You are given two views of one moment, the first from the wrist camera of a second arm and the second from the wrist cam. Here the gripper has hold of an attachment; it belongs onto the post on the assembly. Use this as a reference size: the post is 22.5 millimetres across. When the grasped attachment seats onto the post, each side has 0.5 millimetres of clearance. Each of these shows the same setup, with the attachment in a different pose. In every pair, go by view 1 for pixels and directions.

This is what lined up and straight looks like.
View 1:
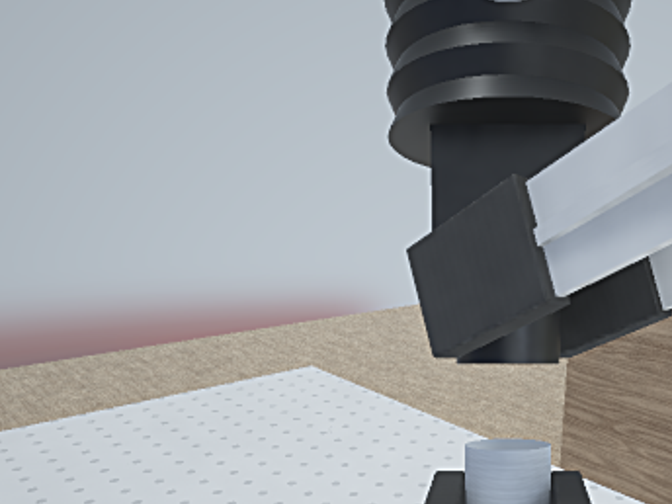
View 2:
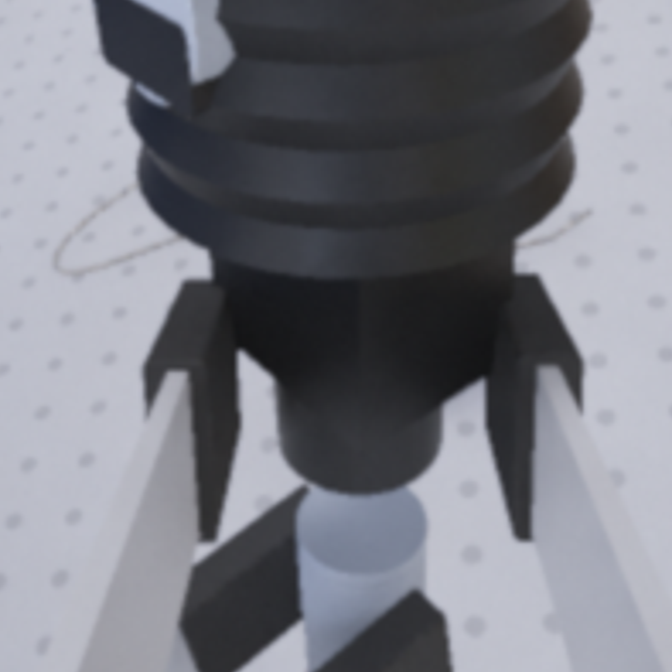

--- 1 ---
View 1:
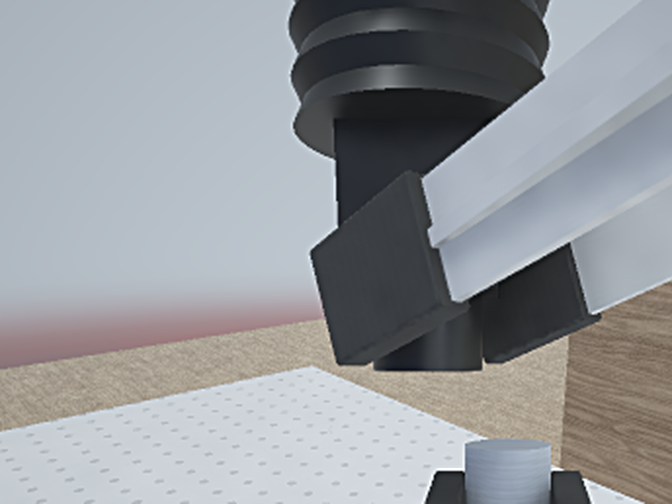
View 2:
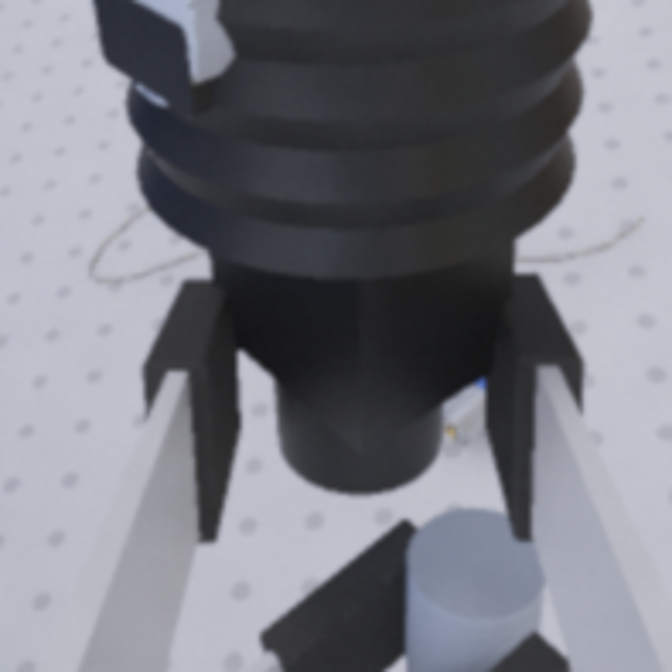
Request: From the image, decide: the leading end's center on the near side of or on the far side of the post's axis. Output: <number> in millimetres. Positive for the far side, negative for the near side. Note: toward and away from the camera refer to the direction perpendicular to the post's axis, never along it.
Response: -6.9

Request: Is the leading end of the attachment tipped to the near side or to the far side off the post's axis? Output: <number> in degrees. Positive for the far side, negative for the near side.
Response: 0.0

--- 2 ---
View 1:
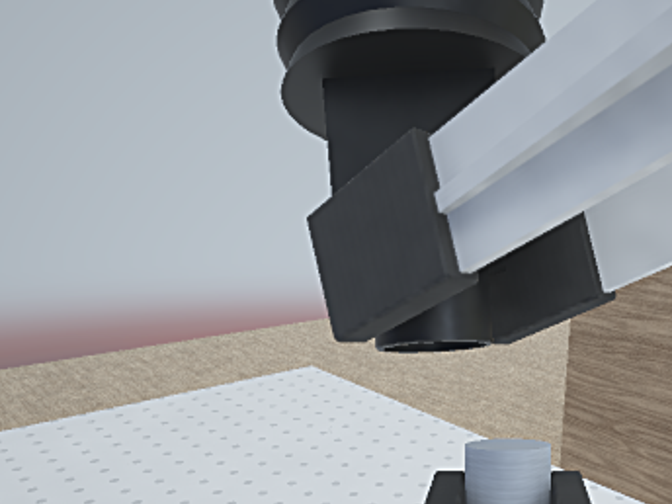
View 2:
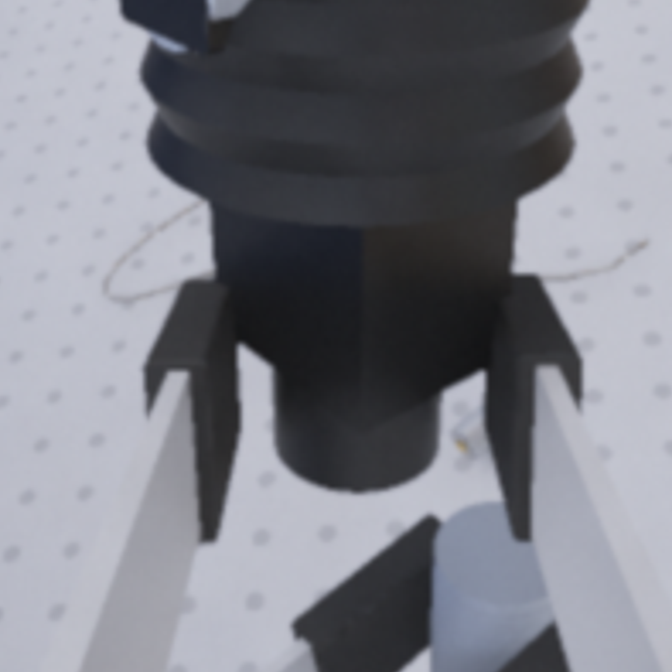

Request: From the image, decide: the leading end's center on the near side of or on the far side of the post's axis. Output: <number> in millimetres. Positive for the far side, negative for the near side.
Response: -16.8

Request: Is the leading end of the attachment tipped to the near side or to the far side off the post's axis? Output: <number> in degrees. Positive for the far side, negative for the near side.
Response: -4.4

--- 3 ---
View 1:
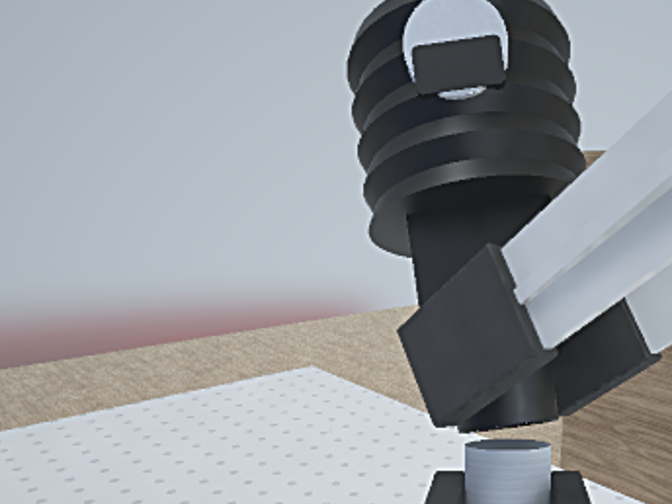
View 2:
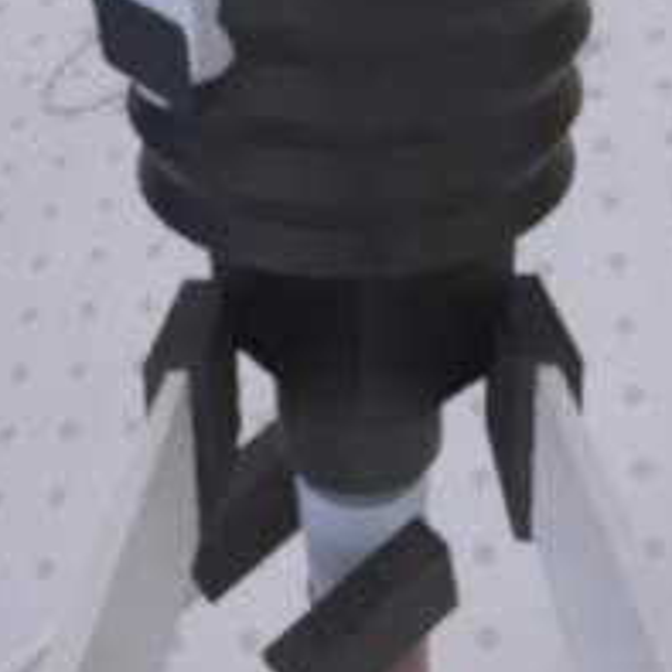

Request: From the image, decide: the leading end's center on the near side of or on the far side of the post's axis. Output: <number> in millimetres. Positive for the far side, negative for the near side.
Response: -0.2

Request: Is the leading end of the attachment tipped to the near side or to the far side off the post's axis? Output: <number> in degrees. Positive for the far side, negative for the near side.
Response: -8.1

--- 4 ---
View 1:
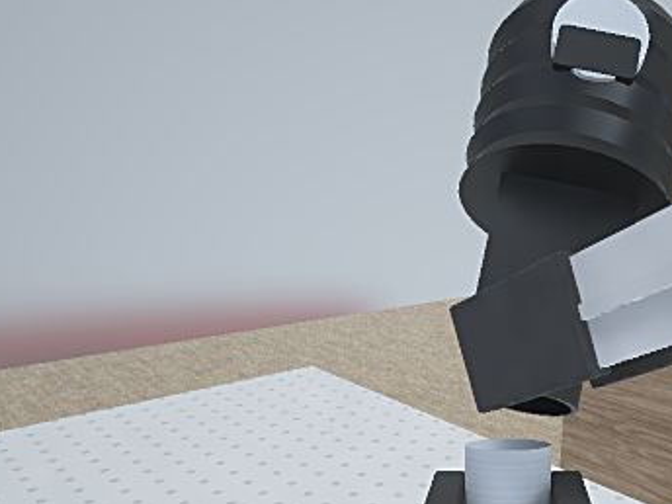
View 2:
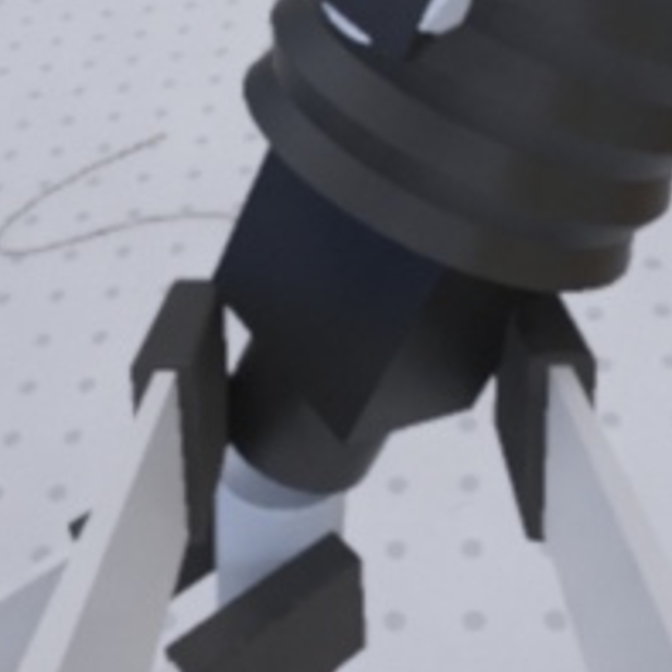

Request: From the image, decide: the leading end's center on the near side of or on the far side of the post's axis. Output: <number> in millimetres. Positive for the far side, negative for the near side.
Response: -1.4

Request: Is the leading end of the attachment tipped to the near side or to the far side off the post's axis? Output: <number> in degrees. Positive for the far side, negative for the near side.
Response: -17.1

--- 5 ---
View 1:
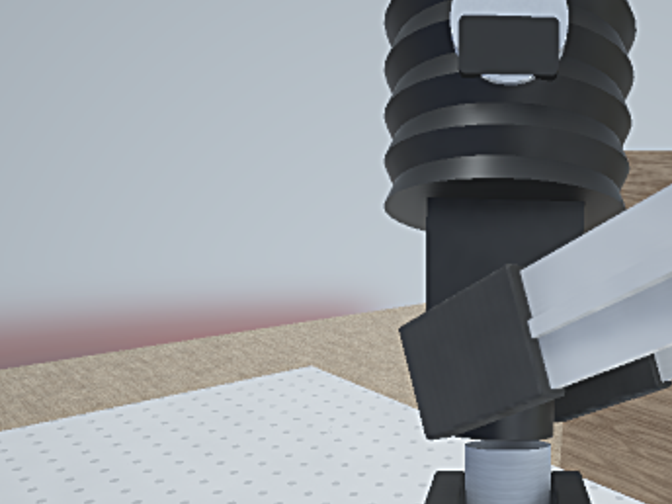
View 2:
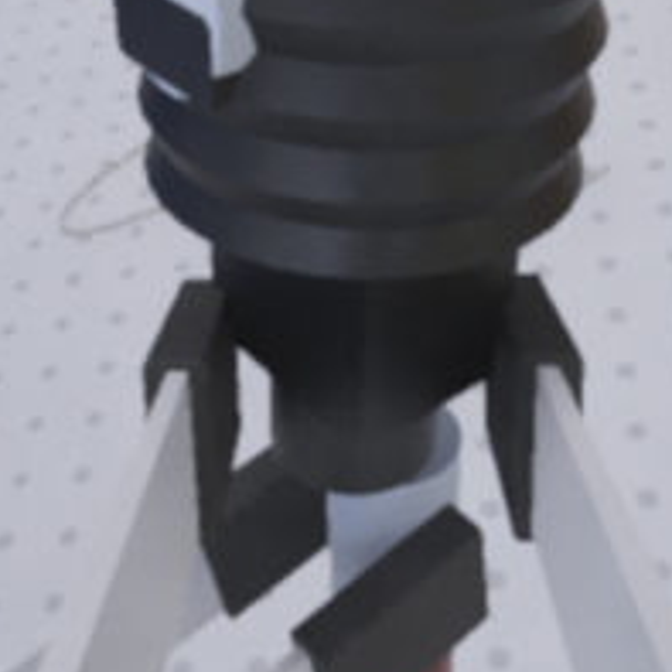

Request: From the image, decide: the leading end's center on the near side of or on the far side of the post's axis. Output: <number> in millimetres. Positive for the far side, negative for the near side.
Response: -7.0

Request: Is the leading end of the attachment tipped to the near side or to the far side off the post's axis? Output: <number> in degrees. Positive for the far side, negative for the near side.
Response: -2.0
